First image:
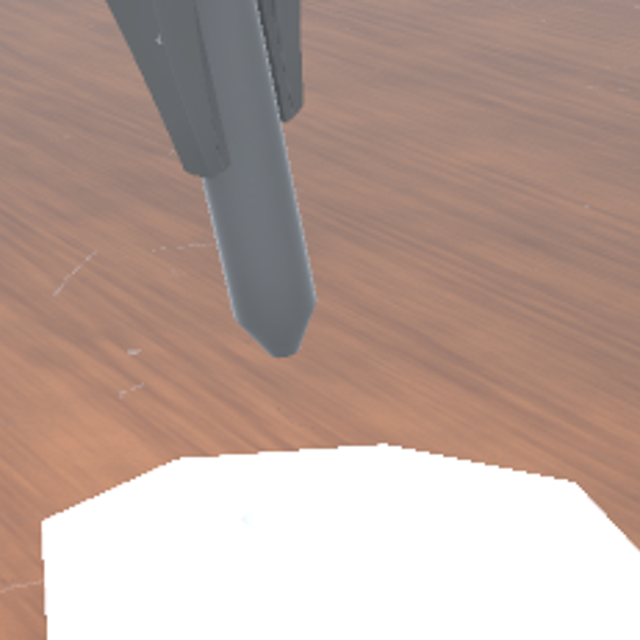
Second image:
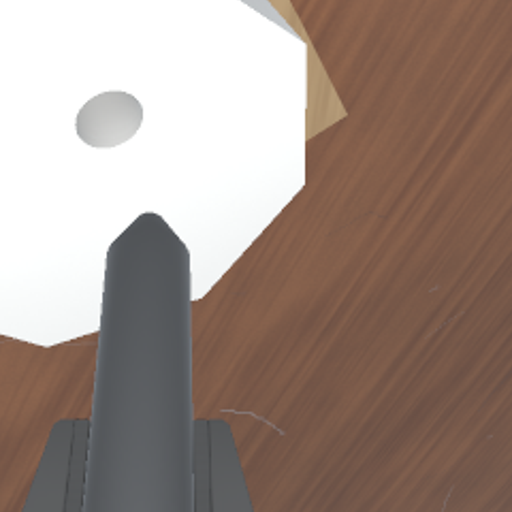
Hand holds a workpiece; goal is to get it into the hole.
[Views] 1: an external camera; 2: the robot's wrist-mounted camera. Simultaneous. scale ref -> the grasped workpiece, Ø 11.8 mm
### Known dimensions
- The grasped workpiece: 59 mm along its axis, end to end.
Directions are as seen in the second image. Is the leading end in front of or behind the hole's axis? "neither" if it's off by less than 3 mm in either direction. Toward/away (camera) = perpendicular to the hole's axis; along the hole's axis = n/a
neither
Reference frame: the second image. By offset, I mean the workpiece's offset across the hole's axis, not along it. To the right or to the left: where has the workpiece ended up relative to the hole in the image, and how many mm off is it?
To the left, 0.6 mm
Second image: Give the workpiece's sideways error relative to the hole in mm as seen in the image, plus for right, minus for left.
-0.6 mm
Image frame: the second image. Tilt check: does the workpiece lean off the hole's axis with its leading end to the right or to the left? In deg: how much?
Right, 18°
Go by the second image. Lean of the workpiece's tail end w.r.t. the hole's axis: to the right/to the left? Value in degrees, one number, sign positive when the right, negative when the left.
-18
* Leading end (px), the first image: [284, 349]
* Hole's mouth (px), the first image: [282, 518]
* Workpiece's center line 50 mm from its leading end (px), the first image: [212, 16]
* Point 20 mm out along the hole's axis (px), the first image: [282, 386]
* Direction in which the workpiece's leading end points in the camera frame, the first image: [0.21, 0.77, 0.61]
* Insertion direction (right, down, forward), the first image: [0.02, 0.91, 0.40]
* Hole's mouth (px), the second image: [109, 120]
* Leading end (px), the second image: [149, 223]
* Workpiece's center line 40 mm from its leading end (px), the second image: [139, 487]
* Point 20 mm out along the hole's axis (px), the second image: [141, 194]
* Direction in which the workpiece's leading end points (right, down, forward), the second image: [0.01, -0.56, 0.83]
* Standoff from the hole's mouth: 25.6 mm
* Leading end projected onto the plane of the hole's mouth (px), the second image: [107, 124]
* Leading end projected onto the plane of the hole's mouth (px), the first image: [284, 520]
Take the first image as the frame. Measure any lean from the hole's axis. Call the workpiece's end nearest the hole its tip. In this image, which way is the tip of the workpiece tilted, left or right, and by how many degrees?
Right, 10 degrees
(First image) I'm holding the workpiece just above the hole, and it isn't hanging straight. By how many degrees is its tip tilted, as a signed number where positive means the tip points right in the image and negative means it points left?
10°
